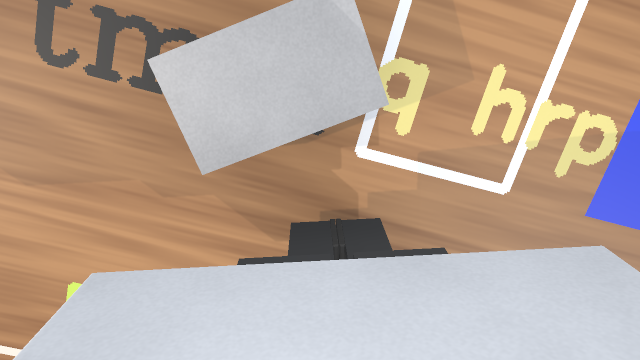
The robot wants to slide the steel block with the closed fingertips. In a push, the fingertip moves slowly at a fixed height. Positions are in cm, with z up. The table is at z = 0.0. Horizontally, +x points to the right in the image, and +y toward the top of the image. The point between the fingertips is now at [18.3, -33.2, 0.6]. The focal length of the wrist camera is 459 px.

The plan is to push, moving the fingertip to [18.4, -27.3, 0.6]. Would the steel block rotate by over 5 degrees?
Yes.

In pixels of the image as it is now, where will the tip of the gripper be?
[339, 46]

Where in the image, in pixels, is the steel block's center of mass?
[274, 78]
